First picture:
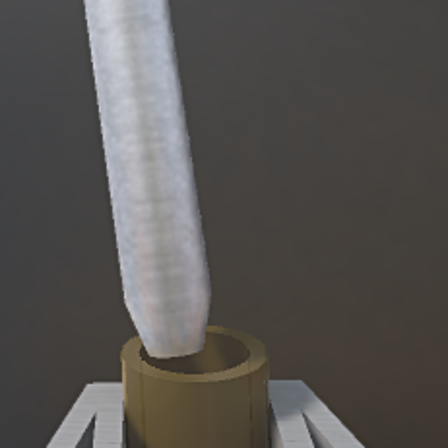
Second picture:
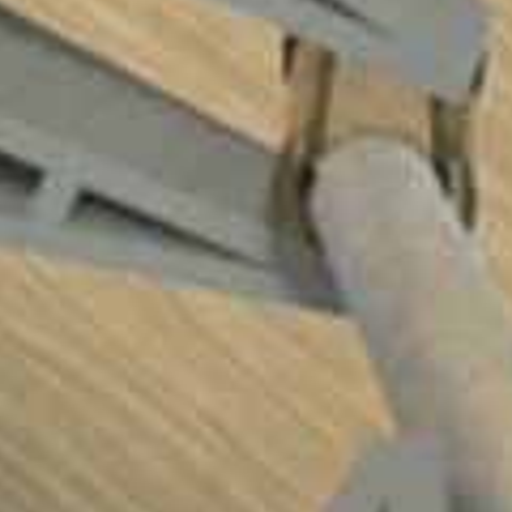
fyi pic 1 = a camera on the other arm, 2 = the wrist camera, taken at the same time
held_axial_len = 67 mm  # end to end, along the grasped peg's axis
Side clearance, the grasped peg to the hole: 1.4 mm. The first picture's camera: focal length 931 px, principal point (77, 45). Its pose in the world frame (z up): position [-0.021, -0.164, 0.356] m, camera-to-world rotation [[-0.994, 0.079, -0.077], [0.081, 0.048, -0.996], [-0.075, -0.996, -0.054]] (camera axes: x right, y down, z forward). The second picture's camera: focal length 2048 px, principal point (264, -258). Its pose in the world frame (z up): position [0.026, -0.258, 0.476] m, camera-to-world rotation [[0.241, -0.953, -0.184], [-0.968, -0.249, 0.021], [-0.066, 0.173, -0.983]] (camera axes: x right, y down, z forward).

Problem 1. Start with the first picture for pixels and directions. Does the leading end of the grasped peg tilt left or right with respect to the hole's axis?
right

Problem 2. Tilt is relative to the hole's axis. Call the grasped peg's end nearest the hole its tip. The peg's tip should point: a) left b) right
a

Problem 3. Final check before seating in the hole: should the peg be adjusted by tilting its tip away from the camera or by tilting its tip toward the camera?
It should be adjusted by tilting its tip 10.9° away from the camera.

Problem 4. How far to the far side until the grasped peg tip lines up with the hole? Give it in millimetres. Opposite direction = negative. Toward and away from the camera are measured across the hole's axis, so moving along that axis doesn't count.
2.1

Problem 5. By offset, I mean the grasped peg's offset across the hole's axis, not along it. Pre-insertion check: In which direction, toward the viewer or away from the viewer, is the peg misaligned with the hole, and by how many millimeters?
Toward the viewer, 2.1 mm

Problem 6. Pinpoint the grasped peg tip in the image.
(175, 351)

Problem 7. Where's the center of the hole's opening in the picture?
(194, 351)

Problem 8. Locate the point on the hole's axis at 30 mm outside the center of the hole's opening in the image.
(184, 103)

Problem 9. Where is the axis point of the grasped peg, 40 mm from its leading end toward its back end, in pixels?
(129, 20)

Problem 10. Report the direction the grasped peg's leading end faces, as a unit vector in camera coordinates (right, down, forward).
[0.13, 0.98, -0.14]

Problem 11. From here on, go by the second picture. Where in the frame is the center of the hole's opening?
(373, 199)

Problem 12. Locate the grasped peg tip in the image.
(361, 172)

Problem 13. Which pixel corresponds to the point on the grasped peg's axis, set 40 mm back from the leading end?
(474, 410)

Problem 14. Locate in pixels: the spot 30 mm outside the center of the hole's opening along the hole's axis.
(360, 378)

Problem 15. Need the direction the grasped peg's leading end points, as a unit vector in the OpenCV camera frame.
[-0.14, -0.18, 0.97]

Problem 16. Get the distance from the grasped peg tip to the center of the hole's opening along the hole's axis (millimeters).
0.9 mm

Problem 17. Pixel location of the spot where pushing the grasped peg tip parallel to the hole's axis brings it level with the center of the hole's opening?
(361, 168)

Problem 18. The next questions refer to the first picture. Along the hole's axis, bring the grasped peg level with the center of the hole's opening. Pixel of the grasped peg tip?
(176, 358)
